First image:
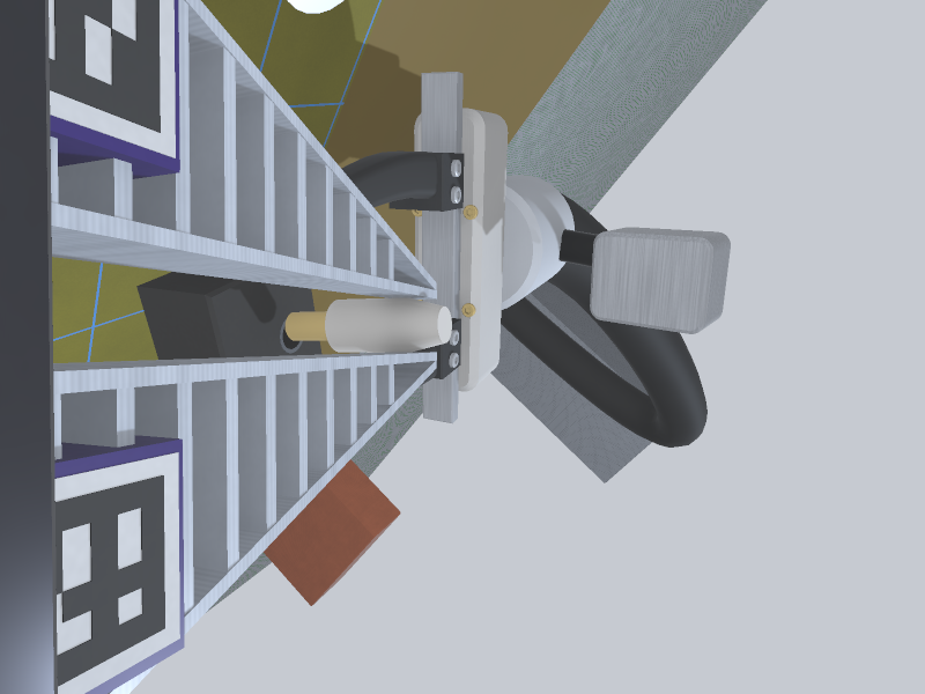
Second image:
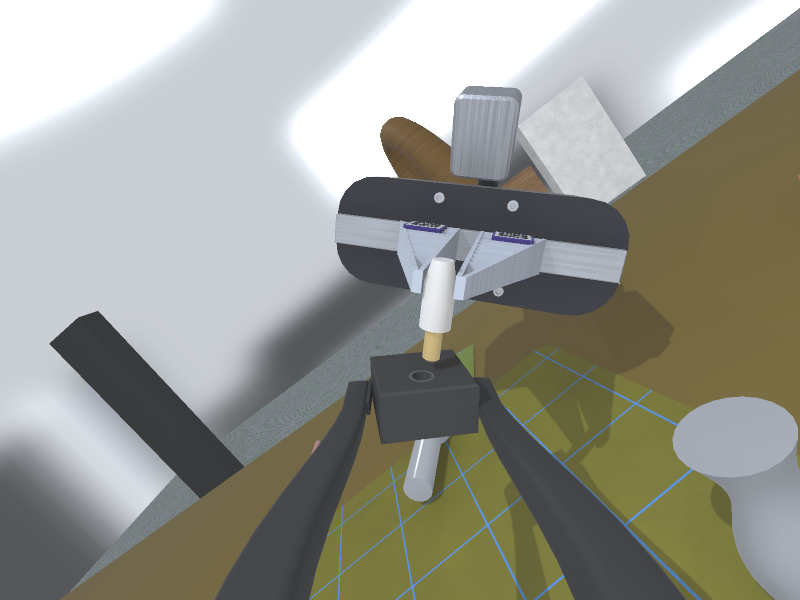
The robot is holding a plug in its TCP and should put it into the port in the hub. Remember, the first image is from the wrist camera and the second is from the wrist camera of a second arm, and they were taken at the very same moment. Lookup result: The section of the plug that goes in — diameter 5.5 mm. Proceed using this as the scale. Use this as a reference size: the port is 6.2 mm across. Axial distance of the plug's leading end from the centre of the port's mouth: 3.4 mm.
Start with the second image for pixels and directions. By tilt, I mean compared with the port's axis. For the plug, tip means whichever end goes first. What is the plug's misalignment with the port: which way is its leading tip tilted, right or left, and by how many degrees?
Left, 7 degrees

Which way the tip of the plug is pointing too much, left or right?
It points too much to the left.

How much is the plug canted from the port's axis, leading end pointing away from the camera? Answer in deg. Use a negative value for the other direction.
+1

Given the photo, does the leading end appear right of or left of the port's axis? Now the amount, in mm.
3 mm right

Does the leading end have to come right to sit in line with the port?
No

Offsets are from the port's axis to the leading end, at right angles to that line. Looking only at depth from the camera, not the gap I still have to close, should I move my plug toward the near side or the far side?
Toward the near side.

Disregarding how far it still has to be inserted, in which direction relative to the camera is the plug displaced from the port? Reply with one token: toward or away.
away
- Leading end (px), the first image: [291, 326]
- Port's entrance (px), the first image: [292, 334]
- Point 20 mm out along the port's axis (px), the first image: [379, 346]
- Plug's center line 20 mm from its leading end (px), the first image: [382, 325]
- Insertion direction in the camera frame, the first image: [-0.93, -0.13, 0.35]
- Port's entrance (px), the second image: [421, 376]
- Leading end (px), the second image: [430, 359]
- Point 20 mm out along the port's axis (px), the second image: [420, 314]
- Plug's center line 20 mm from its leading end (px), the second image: [438, 299]
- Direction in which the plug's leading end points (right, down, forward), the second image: [-0.09, 0.95, 0.29]
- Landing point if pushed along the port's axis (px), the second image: [430, 369]
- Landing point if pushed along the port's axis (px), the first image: [276, 324]

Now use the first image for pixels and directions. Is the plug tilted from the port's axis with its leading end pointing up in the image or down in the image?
Down

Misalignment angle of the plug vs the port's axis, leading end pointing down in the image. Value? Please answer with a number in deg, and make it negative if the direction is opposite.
+7
